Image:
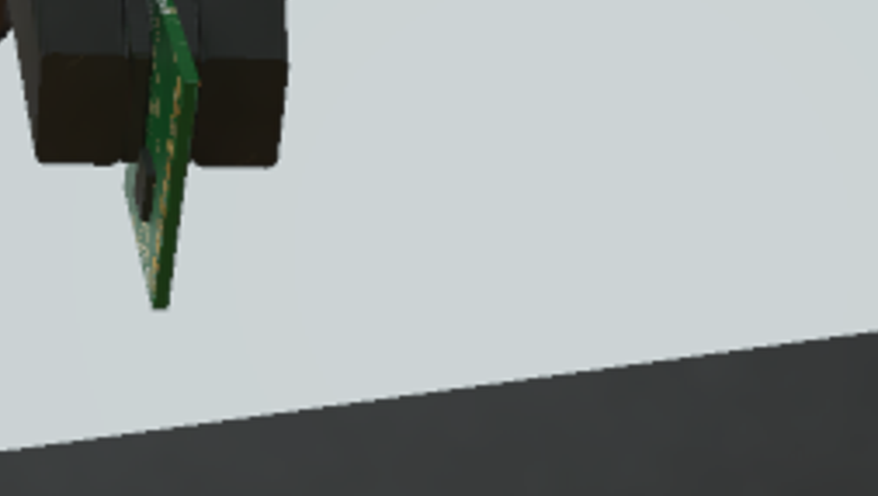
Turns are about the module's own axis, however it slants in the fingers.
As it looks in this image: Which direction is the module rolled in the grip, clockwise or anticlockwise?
clockwise

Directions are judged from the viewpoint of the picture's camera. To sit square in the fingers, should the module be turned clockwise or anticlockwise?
anticlockwise

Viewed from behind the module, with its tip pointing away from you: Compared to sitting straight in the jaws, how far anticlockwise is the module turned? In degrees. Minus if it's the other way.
4
